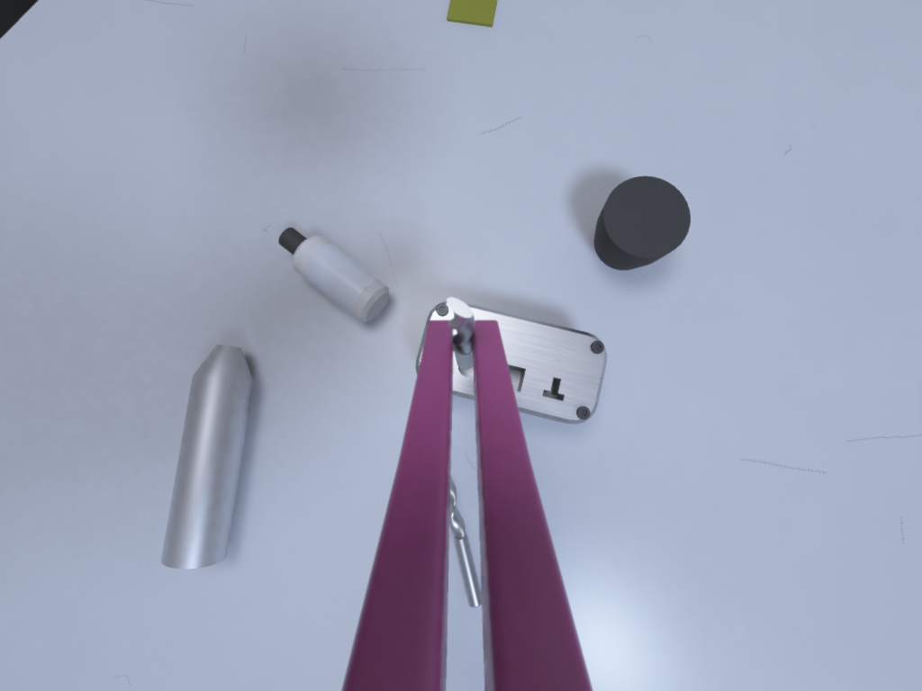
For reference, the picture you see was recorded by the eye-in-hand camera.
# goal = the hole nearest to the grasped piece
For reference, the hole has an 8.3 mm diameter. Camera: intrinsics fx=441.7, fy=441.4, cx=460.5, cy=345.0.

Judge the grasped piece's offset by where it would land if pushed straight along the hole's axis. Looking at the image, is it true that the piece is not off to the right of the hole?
Yes

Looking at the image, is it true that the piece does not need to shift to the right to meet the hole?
No

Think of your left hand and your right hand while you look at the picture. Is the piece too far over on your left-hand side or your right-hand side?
It's too far over on the left-hand side.

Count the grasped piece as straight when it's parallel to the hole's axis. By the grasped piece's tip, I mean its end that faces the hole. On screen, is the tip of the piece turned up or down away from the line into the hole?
down

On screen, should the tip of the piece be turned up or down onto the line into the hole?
up

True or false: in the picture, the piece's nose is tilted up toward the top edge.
False
